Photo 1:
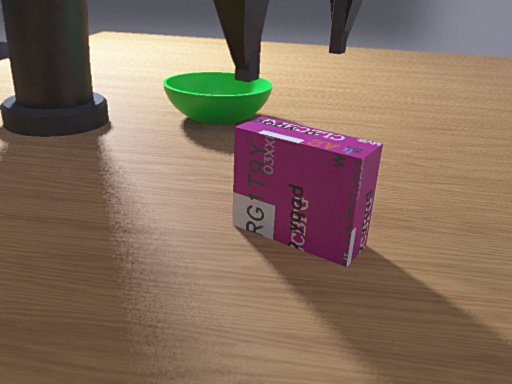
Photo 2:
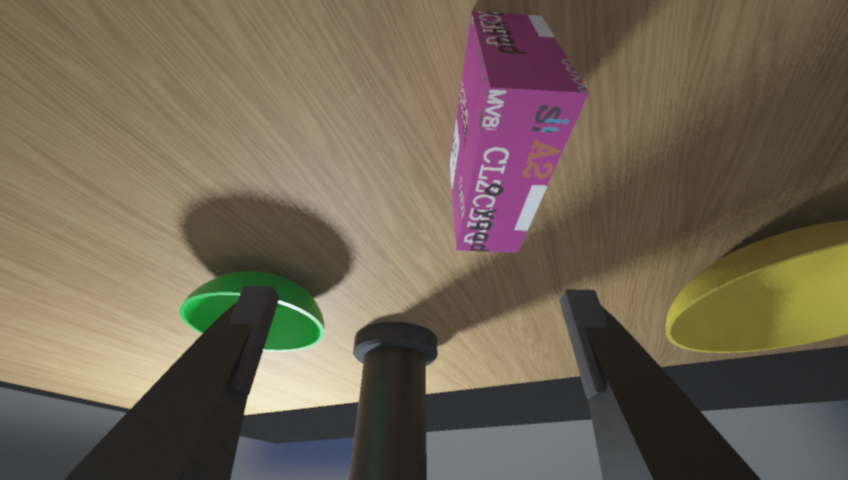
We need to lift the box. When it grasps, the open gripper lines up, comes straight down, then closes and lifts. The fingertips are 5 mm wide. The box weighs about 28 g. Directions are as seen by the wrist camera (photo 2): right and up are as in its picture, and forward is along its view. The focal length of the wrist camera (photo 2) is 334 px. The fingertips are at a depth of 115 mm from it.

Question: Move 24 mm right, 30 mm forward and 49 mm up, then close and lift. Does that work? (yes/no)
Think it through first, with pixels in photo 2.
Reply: Open fingertips: [362, 167] and [587, 170]
Their height above the table: 30 mm
Way in: clear.
The fingers overlap it by 29 mm from their tips.
Width at the pads: 26 mm
Once gripped, the pads press on it head-on.
Weight: about 28 g
Center of mass: [496, 140], 14 mm horizontally from the middle of where it's gripped
The pads can hold that.
Answer: yes
